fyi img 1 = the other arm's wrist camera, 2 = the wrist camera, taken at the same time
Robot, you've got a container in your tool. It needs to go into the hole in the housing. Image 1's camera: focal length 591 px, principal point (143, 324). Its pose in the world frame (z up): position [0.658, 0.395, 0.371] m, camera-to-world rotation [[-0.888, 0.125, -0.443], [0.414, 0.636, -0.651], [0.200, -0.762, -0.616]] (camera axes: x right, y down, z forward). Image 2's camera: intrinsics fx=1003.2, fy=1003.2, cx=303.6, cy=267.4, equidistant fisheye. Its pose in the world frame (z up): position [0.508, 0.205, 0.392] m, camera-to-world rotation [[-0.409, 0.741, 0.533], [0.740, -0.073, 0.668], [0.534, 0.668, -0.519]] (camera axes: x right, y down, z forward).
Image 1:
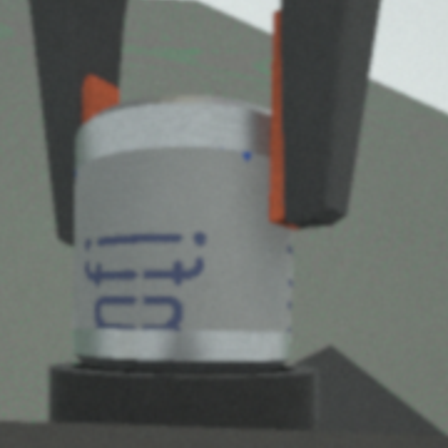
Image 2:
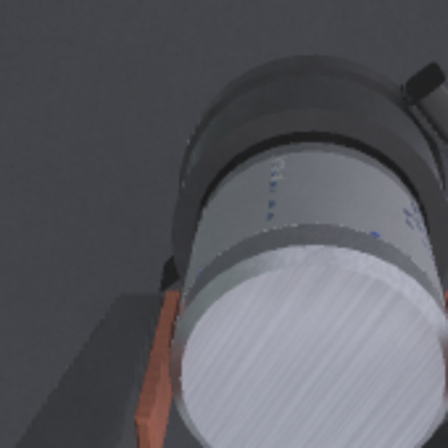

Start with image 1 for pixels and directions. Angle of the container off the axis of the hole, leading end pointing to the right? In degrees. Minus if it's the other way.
-1
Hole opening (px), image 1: (181, 366)
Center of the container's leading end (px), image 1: (179, 364)
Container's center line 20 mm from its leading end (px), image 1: (181, 261)
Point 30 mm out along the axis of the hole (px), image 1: (183, 213)
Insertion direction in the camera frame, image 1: [-0.01, 1.00, -0.01]
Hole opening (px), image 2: (311, 243)
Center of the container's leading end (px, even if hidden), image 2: (311, 246)
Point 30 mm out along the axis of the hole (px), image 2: (310, 325)
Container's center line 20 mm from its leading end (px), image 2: (312, 299)
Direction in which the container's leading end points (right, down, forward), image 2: [0.00, -0.45, 0.89]
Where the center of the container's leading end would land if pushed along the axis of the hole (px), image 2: (311, 245)
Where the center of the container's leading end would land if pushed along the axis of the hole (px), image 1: (179, 366)
